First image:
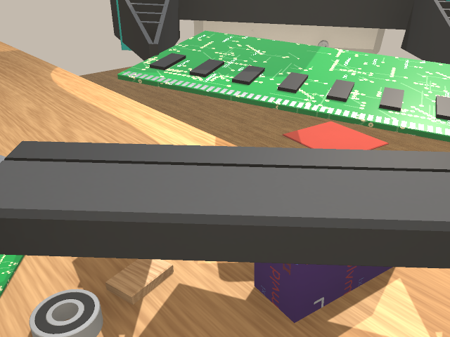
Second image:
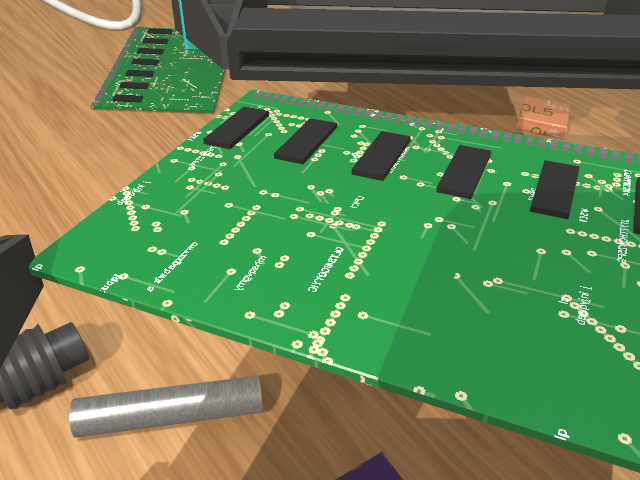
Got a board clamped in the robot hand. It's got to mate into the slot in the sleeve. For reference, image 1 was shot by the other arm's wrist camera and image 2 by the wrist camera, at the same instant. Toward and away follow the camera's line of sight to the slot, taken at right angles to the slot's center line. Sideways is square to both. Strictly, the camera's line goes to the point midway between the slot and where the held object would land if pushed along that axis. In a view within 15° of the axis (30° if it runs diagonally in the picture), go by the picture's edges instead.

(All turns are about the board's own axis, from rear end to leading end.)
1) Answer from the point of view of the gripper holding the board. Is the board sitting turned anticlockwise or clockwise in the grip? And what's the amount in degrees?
0°

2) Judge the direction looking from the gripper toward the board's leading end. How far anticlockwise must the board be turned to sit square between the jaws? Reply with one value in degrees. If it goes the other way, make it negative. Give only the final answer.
0
